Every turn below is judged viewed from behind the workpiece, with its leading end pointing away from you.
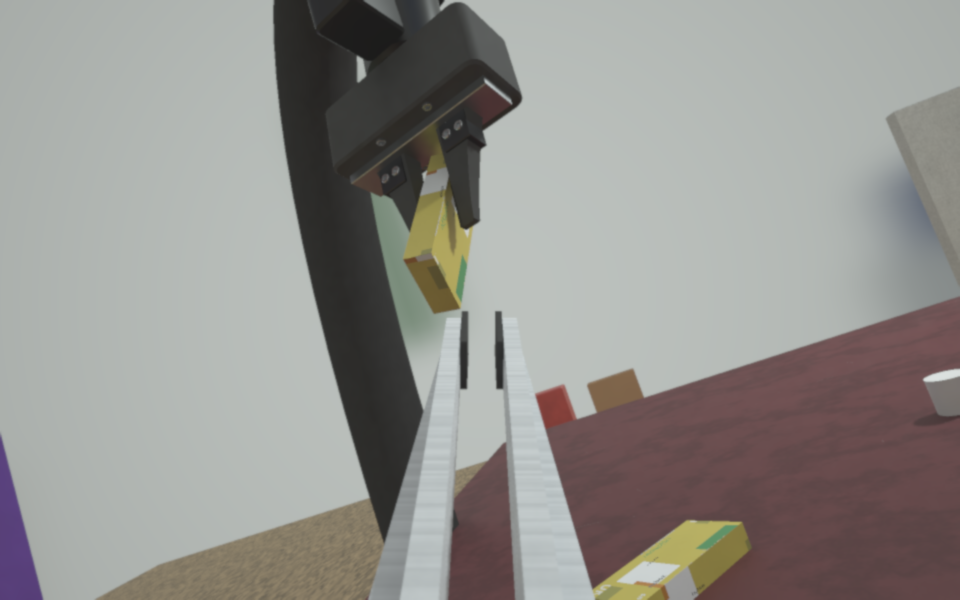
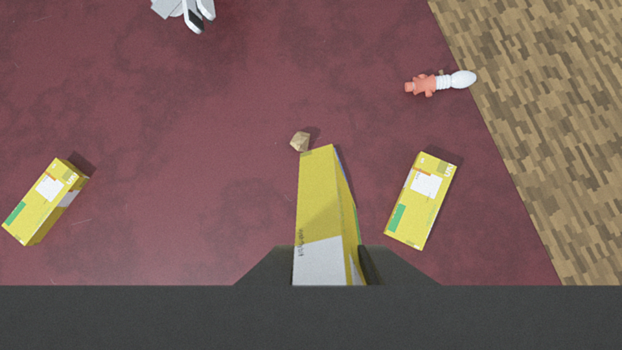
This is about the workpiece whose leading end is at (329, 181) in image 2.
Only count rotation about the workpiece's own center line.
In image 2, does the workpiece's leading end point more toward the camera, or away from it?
away
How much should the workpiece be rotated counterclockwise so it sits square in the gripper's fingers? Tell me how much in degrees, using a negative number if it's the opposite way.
-20
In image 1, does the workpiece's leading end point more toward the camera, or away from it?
toward
